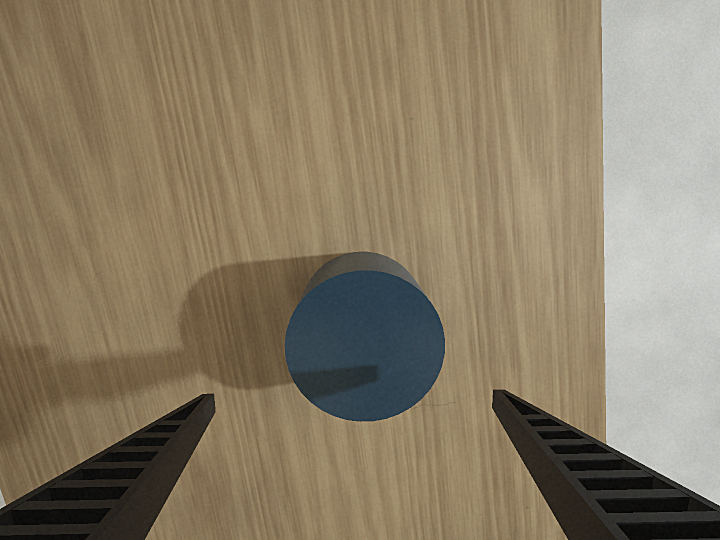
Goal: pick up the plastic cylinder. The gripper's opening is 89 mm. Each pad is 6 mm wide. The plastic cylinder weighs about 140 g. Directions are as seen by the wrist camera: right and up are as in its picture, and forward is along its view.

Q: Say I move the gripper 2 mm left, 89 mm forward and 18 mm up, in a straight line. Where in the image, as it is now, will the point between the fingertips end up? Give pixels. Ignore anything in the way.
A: (353, 314)

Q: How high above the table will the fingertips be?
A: -11 mm

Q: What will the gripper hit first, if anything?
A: The table

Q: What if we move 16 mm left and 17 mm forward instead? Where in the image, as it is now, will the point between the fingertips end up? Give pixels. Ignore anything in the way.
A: (311, 385)

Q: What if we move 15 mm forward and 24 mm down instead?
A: (355, 452)

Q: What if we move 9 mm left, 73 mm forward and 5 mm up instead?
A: (339, 343)

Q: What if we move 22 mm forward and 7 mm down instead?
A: (355, 400)

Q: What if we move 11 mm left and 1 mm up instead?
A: (320, 397)

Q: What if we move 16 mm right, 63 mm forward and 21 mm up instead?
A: (388, 314)

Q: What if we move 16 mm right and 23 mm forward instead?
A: (397, 380)
